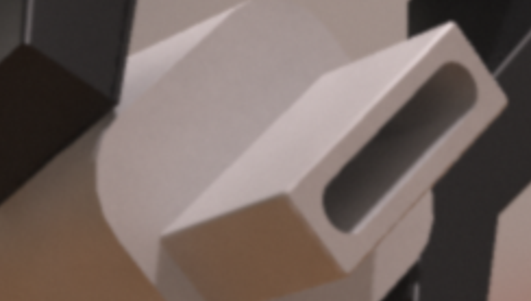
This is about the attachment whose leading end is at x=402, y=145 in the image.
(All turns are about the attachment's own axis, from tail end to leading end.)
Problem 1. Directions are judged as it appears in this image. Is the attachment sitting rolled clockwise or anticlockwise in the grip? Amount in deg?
clockwise, 22.1 deg
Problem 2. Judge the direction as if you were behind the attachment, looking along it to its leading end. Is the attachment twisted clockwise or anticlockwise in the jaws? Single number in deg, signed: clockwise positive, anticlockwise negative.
-22.1
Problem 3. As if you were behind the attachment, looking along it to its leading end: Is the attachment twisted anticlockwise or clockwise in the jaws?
anticlockwise
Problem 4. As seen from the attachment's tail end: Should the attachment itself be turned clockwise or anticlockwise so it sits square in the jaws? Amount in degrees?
clockwise, 22.1 deg
